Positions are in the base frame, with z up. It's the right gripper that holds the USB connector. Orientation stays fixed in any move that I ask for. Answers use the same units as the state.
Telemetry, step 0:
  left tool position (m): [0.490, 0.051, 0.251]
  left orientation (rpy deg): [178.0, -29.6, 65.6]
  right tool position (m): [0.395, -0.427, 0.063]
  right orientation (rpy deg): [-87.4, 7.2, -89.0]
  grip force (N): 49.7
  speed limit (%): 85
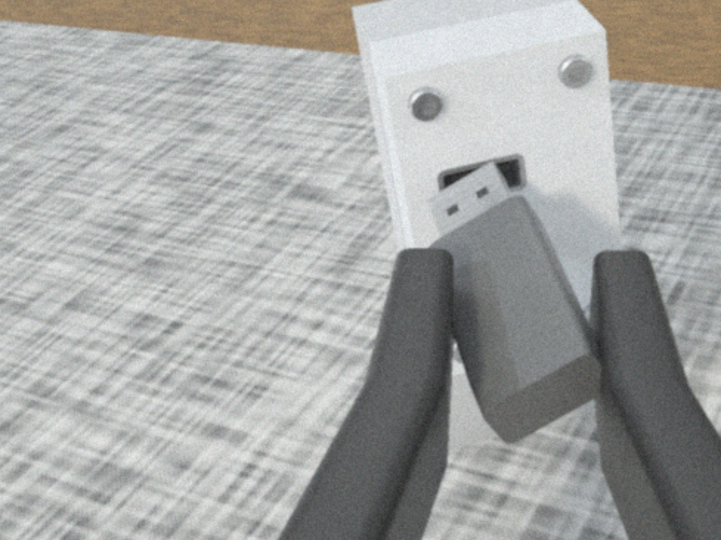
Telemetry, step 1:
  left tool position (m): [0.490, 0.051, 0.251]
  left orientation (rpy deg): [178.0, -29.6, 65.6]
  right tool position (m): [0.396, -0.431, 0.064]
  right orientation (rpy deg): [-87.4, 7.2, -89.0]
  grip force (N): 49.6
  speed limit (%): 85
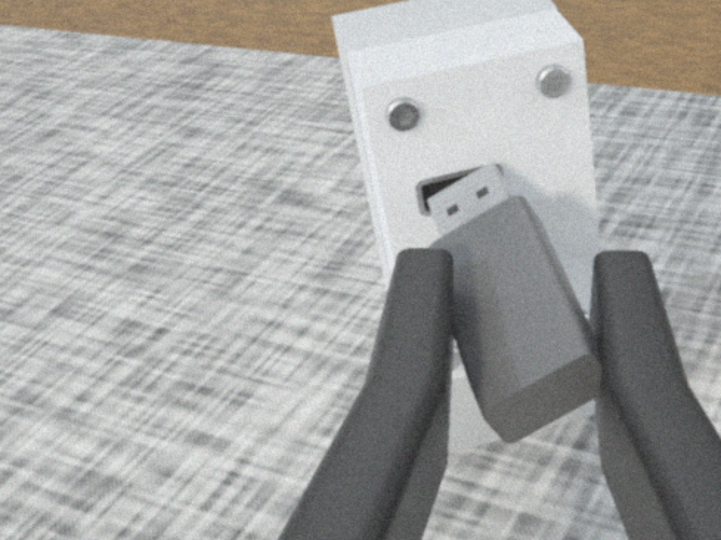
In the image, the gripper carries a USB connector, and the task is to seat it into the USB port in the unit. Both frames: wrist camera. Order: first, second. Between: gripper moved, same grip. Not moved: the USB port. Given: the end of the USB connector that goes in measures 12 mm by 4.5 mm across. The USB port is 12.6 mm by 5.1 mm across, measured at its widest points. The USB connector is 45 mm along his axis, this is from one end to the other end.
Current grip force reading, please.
49.6 N

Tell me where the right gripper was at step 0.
[0.395, -0.427, 0.063]
